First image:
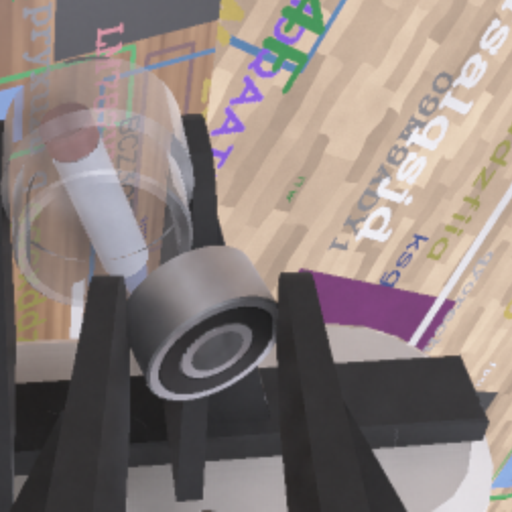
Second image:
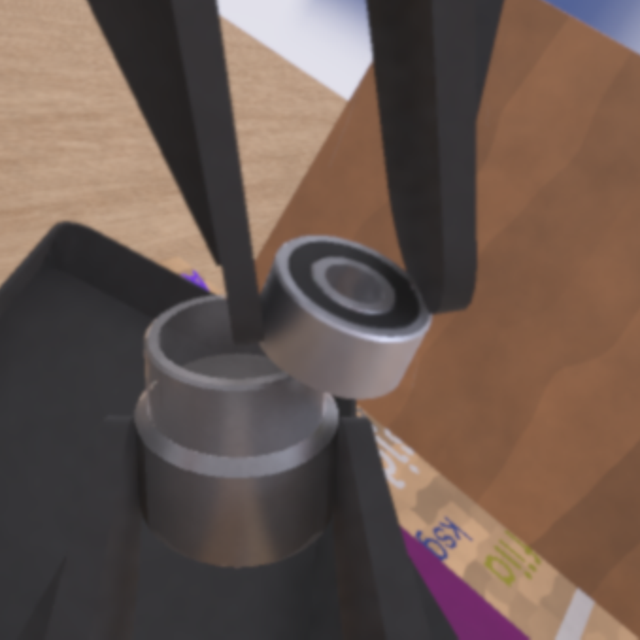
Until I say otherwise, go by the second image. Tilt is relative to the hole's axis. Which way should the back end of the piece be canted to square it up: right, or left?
It should be canted left.

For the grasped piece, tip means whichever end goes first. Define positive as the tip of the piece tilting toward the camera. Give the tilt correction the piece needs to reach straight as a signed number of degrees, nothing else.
7

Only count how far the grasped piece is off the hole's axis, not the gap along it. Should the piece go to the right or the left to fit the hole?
It should go to the left.

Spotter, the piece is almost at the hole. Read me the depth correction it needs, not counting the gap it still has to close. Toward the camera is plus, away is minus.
-5.6 mm

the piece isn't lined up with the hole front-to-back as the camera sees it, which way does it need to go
back, away from the camera
